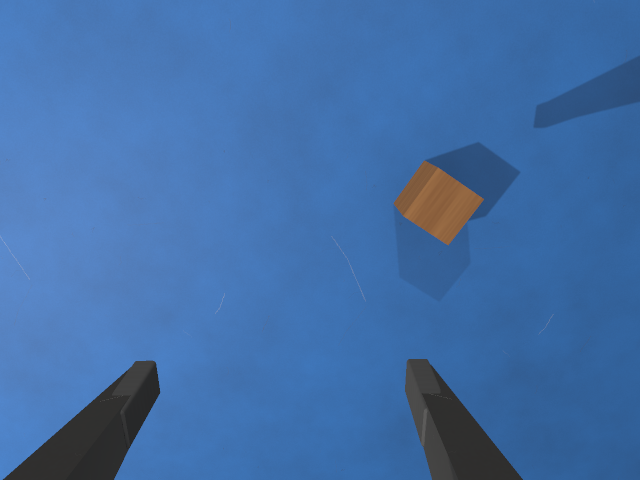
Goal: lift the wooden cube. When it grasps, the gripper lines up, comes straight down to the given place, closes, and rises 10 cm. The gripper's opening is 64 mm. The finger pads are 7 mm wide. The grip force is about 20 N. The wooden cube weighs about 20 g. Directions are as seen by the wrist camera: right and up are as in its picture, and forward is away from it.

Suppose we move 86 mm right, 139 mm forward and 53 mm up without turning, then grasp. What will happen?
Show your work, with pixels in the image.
Open fingertips: (394, 210) and (502, 209)
Their height above the table: 19 mm
Way in: clear.
The fingers overlap it by 13 mm from their tips.
Width at the pads: 39 mm
Once gripped, the pads press on it about 10° from head-on.
Weight: about 20 g
Center of mass: (435, 201), 5 mm horizontally from the middle of where it's gripped
The pads can hold that.
Answer: It's held firmly, and lifts cleanly.

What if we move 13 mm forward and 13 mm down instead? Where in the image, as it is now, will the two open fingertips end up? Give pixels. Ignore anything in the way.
(176, 405) and (396, 403)
